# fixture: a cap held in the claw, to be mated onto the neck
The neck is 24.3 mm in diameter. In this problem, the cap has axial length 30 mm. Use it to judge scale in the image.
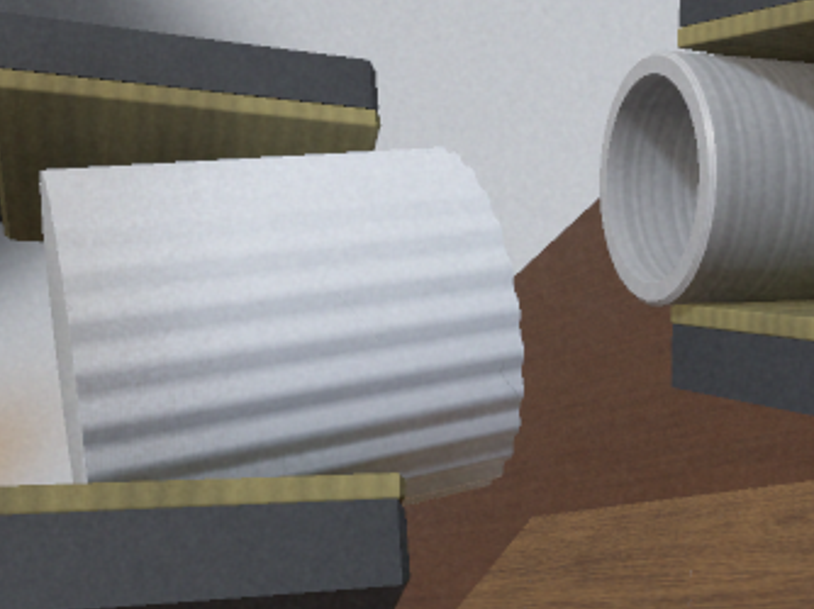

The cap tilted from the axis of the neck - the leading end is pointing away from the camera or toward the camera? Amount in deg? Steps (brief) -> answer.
If it were straight, the cap would be seen about 74° from end-on
It's seen about 70° from end-on
Its tail end leans 74 - 70 = 4° toward the camera, so its leading end points away from the camera
Final answer: away, 4°
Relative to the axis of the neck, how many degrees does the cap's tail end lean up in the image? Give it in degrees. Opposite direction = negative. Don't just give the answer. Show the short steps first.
Leading end at (452, 317)
20 mm back along its center line: (210, 353)
If it were straight, that would be at (206, 327)
The difference has a component of 24.4 px down in the image
At about 12.57 px/mm, that's 24.4 / 12.57 = 1.9 mm
Its tail end leans asin(1.9 / 20) = 5° that way, so its leading end points up in the image
Final answer: -5
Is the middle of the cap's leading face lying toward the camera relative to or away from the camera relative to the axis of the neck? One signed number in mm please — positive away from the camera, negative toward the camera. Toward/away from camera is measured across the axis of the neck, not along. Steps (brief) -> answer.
Leading end at (452, 317), neck at (648, 178)
Gap along the axis ≈ 18.2 mm
Pushed straight on, it lands at (636, 309)
Its miss has a component of 12.9 px away from the camera
Scale that way ≈ 4.53 px/mm
Offset = 12.9 / 4.53 = 2.8 mm
Final answer: +2.8
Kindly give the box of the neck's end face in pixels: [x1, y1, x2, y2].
[599, 56, 708, 300]
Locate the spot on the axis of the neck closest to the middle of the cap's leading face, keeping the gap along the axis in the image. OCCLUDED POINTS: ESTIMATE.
(460, 174)
